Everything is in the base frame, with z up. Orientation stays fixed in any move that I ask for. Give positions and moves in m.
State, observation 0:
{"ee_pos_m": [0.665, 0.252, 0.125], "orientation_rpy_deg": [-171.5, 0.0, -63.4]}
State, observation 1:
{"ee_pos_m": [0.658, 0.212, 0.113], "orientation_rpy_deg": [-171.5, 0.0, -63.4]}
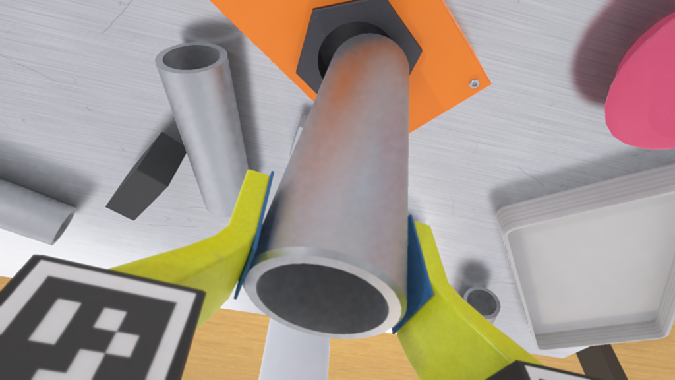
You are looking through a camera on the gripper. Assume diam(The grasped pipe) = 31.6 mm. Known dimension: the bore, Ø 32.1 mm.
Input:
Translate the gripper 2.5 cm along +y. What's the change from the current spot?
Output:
[0.000, 0.025, 0.000]
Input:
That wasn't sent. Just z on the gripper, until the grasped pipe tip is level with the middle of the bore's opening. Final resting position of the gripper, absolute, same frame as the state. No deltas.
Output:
[0.658, 0.212, 0.107]
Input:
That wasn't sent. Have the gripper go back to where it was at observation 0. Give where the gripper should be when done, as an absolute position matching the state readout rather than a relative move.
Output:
[0.665, 0.252, 0.125]
